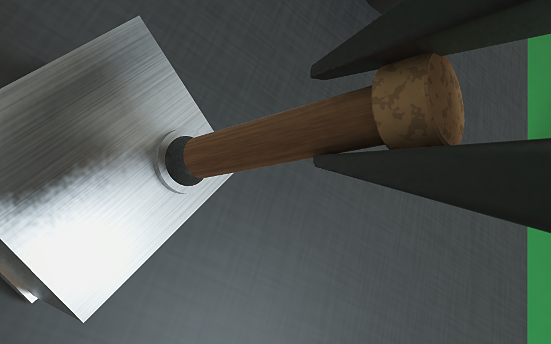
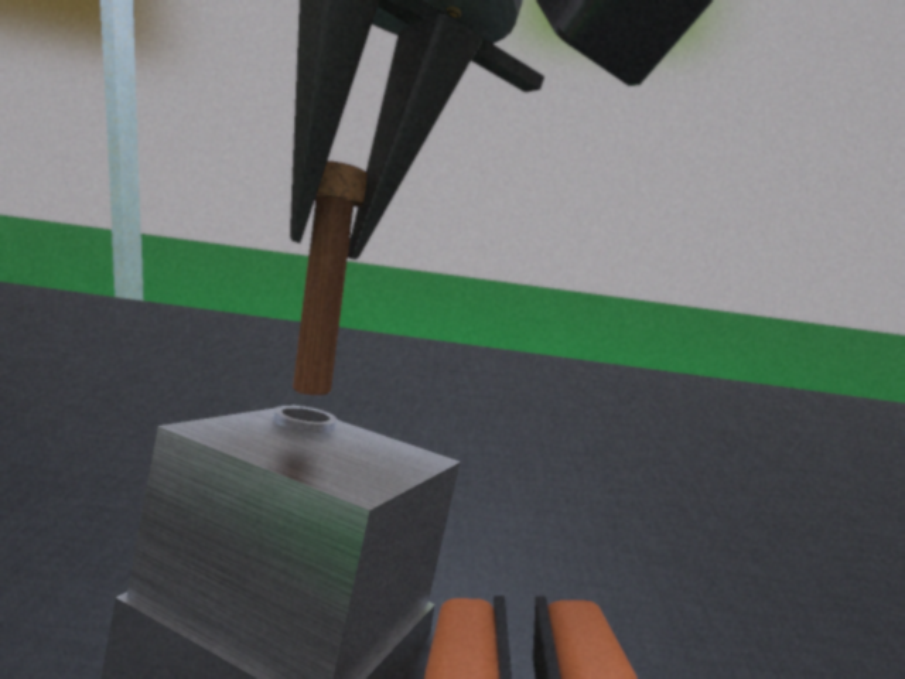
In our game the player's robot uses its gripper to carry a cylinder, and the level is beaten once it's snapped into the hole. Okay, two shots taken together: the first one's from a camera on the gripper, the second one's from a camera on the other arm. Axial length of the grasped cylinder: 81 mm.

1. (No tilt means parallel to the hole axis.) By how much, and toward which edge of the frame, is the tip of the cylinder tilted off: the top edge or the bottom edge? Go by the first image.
2.5° toward the bottom edge
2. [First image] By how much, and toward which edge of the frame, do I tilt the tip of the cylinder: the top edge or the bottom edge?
2.5° toward the top edge
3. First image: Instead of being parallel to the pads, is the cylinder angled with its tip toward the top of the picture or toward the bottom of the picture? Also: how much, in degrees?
6.1° down
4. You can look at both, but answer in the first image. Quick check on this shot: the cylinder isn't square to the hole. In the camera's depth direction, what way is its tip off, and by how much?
Toward the camera, 5.1°
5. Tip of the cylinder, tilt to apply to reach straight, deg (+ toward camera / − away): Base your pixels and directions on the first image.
-5.1°
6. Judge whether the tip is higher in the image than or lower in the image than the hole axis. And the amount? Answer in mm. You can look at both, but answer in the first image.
0 mm
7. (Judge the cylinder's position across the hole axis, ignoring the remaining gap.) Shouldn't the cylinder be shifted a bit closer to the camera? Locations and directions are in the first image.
No
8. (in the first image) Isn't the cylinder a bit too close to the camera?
Yes
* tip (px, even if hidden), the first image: (198, 158)
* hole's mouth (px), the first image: (187, 160)
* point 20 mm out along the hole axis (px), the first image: (222, 155)
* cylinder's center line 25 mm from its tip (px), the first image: (251, 145)
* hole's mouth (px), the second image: (306, 414)
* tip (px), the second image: (311, 392)
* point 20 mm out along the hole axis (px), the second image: (317, 361)
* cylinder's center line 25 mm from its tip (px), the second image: (319, 324)
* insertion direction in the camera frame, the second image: [-0.22, 0.97, 0.07]
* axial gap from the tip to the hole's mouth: 9 mm
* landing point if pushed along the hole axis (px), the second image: (306, 415)
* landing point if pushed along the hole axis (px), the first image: (184, 160)
